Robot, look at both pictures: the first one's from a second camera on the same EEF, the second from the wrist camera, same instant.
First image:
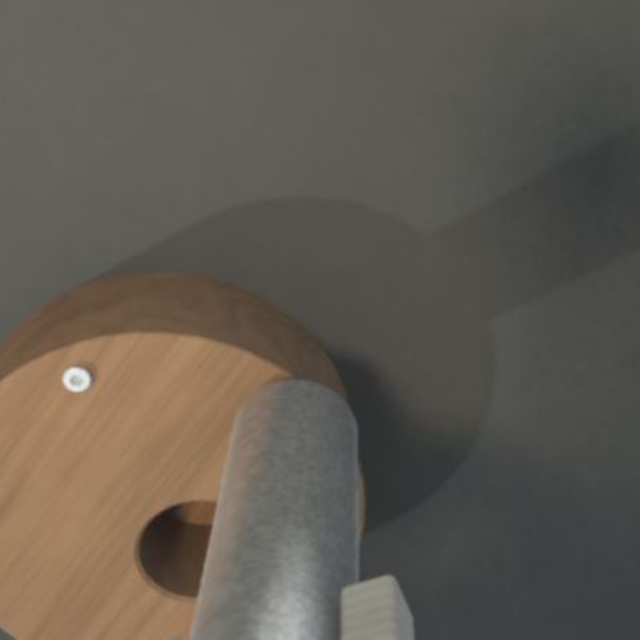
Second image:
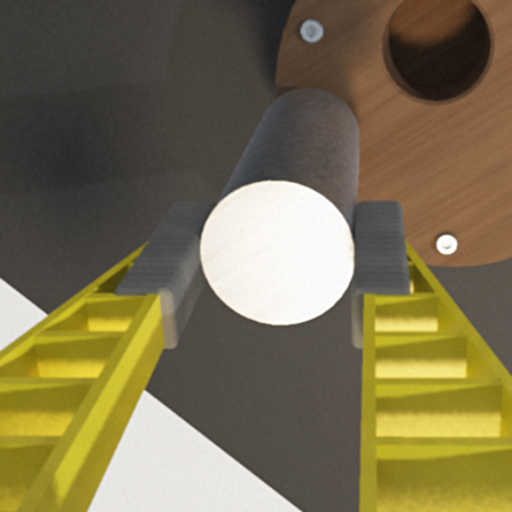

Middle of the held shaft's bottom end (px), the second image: (309, 138)
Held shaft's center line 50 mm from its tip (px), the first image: (281, 579)
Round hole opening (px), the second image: (435, 46)
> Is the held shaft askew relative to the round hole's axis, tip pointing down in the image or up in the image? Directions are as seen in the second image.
Up
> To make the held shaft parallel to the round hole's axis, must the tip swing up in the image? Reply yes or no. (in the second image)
No
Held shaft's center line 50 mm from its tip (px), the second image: (294, 194)
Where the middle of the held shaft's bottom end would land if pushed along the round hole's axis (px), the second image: (311, 135)
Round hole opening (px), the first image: (199, 553)
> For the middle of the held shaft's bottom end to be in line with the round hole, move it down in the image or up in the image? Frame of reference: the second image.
Up
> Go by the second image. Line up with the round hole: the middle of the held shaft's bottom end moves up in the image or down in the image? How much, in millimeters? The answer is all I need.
Up, 25 mm
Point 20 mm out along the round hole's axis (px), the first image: (196, 610)
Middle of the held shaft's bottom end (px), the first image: (295, 434)
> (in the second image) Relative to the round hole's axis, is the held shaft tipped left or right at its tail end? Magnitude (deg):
Right, 5°
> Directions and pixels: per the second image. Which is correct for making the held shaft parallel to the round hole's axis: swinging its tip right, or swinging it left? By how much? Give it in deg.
Right, 5°
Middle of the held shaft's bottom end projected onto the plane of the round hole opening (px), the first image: (294, 425)
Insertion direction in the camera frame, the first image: [-0.10, -0.42, 0.90]
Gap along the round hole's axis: 4 mm
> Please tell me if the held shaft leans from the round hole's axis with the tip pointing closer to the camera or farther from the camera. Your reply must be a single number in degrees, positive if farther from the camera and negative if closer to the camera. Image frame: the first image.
1
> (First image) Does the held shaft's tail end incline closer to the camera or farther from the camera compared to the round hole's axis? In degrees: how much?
Closer, 1°
